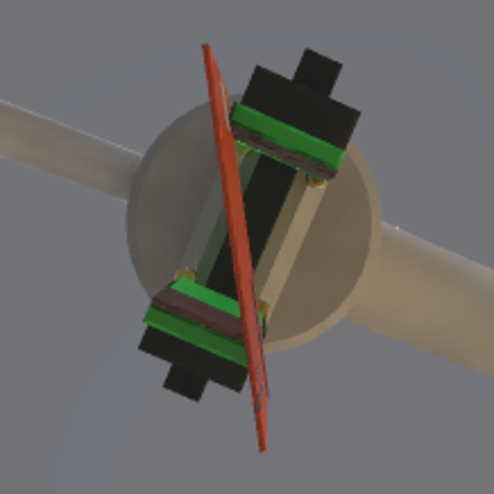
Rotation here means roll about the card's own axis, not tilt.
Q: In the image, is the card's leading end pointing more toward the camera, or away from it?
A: Toward

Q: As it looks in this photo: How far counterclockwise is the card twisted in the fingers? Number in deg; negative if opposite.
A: 31
